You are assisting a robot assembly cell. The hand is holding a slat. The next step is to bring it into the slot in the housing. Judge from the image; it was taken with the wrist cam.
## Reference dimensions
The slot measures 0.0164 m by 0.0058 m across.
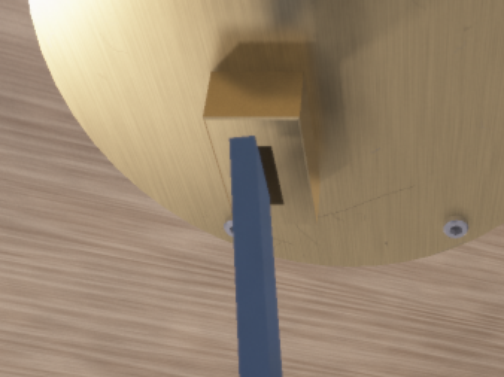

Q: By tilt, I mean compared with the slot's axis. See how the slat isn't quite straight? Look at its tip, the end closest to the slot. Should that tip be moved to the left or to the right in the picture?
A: Right
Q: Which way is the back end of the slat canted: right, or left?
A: It's canted right.
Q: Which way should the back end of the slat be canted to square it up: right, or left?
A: It should be canted left.
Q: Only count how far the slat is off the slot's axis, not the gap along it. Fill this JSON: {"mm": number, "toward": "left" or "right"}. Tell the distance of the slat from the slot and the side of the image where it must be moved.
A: {"mm": 3.0, "toward": "right"}
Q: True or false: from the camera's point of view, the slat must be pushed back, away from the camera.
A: True
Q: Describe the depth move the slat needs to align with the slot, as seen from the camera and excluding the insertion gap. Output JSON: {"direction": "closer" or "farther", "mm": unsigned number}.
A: {"direction": "farther", "mm": 12.2}
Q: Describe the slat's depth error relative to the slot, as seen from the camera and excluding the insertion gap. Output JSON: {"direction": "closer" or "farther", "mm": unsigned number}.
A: {"direction": "closer", "mm": 12.2}
